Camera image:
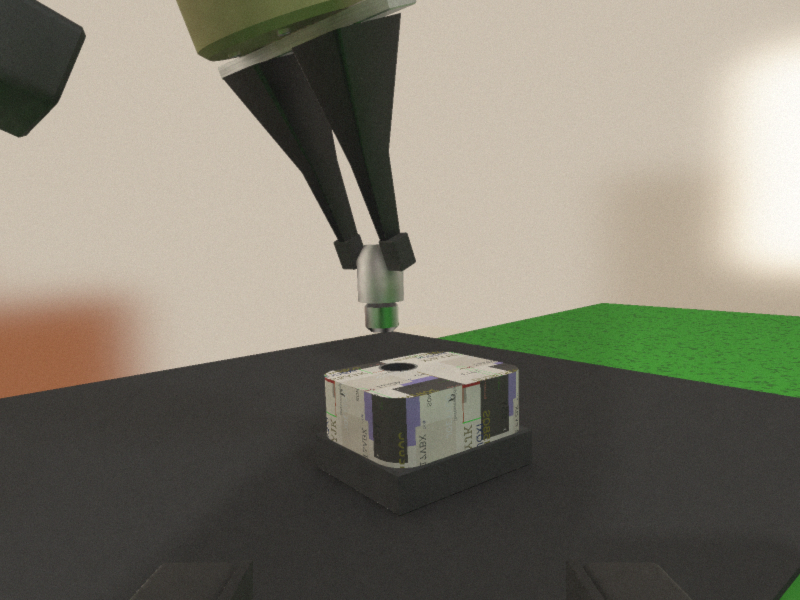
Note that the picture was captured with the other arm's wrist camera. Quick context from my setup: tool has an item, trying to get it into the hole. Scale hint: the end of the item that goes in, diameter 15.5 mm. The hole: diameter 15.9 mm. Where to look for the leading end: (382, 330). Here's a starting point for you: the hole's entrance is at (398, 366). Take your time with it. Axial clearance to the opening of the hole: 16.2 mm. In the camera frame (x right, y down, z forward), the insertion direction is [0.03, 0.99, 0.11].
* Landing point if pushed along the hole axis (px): (383, 365)
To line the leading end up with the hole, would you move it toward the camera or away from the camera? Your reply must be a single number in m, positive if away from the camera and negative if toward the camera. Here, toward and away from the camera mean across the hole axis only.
-0.0049
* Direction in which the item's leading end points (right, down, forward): [0.03, 0.99, 0.11]
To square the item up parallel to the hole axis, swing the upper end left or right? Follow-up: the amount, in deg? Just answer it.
0°
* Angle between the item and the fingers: 22°
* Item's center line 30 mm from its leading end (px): (379, 265)
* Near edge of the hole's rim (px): (398, 371)
